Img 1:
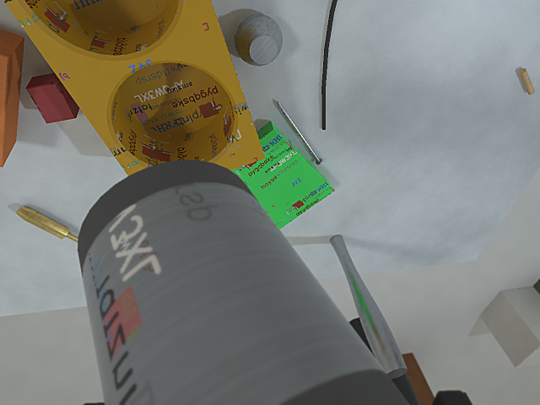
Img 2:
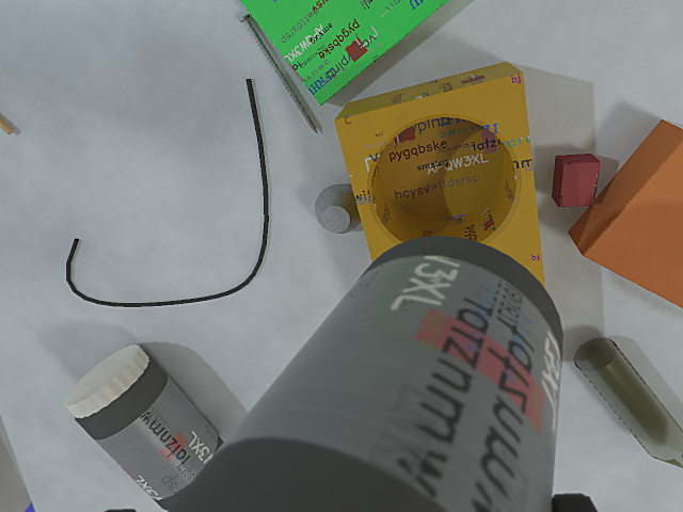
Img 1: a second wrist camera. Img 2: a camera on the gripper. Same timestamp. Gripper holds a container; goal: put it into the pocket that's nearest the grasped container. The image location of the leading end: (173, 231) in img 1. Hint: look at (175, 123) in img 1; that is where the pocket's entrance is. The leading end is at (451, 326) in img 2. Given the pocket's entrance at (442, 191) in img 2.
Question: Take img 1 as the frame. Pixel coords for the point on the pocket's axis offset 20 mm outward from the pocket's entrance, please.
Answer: (176, 142)
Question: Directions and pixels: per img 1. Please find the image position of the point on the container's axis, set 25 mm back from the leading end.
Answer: (195, 281)
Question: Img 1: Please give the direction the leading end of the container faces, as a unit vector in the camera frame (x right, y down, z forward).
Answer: [-0.46, -0.59, 0.66]
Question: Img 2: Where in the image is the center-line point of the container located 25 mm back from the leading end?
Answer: (430, 377)
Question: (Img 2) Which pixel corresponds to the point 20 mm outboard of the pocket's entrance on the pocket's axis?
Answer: (443, 206)
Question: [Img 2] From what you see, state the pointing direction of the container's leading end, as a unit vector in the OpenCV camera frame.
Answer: [0.42, -0.43, 0.80]
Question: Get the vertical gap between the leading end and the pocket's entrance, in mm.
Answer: 95
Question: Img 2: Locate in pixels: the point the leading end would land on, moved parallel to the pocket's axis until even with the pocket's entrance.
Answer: (441, 211)
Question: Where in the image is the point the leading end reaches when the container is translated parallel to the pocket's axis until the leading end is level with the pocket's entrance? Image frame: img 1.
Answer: (170, 107)
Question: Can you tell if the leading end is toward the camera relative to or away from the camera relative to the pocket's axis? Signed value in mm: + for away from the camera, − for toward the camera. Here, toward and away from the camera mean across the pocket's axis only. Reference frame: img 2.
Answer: 10
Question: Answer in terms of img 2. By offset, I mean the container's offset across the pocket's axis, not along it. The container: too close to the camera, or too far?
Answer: Too far
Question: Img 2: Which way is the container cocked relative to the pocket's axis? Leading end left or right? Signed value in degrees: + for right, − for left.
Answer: 16
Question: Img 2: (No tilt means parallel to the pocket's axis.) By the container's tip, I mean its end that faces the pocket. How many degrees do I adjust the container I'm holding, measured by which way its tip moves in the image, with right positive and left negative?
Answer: -16°
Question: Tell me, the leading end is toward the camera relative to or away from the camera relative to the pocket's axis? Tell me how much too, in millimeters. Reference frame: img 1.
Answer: 10 mm toward
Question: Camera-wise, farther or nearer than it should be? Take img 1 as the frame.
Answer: Nearer
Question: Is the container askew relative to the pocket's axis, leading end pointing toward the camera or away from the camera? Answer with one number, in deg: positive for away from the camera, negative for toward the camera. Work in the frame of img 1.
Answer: 3
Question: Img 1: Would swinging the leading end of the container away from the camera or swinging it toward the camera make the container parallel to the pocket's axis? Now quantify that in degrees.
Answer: 3° toward
